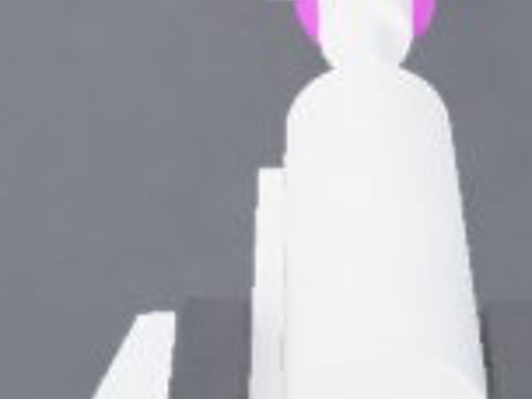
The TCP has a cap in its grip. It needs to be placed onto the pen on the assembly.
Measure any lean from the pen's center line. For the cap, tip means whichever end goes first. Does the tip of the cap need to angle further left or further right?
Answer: Further right
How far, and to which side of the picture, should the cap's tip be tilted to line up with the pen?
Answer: 2° to the right
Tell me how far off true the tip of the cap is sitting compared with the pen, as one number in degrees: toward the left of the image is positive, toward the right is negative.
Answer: 2°
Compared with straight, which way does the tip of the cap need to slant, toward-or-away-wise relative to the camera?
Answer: Away from the camera
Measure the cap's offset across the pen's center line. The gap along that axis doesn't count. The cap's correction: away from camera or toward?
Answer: Toward the camera.
